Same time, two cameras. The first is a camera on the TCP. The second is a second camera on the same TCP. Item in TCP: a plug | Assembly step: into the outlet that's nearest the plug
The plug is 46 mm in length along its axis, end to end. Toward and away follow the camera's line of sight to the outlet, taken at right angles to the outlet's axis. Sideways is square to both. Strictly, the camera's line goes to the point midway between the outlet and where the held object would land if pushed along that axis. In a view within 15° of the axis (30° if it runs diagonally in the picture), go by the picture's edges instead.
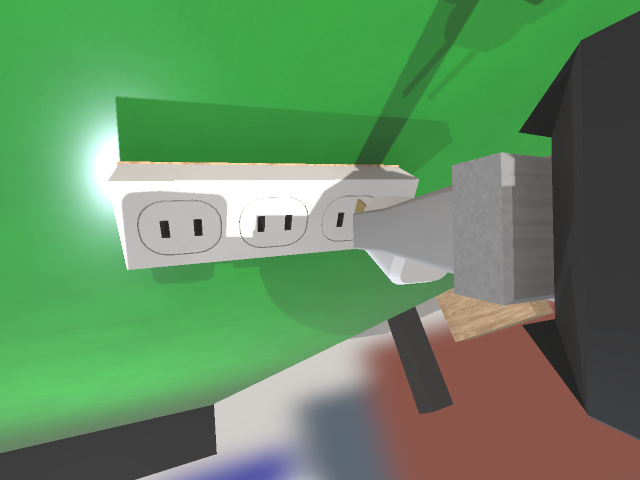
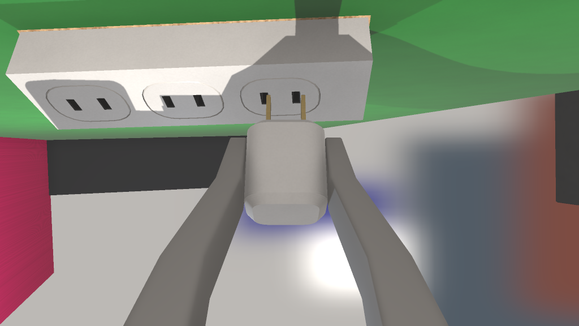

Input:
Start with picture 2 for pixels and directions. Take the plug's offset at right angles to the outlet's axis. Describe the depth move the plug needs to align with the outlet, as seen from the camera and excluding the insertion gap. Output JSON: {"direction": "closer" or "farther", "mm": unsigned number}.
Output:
{"direction": "farther", "mm": 11.7}
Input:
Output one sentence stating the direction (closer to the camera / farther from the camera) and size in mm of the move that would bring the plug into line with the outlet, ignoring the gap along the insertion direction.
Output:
Move it 11.7 mm farther from the camera.
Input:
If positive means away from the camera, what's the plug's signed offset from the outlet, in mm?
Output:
-11.7 mm
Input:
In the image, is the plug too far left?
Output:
No
